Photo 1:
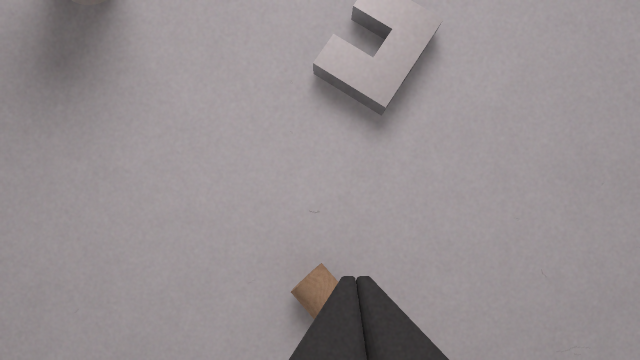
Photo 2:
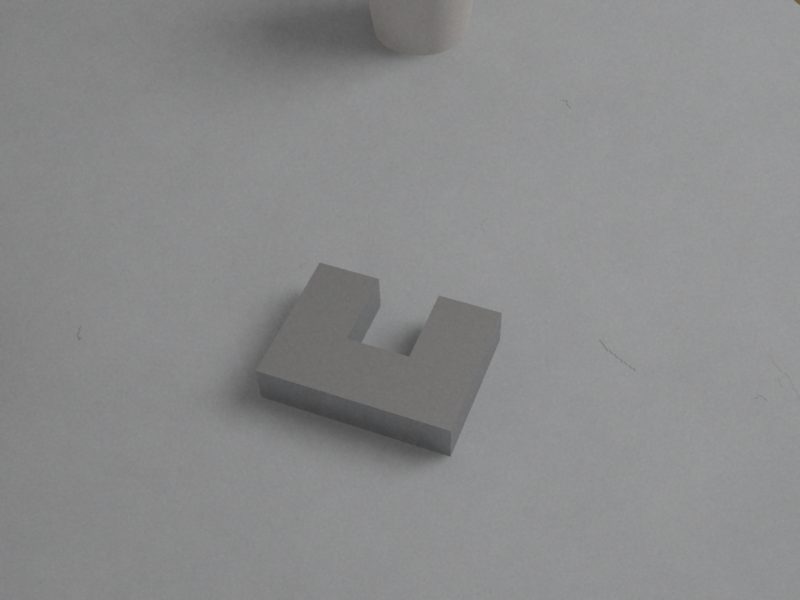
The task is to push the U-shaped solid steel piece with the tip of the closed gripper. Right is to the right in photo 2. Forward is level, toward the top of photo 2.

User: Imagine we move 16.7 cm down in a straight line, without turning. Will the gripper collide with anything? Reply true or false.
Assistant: true
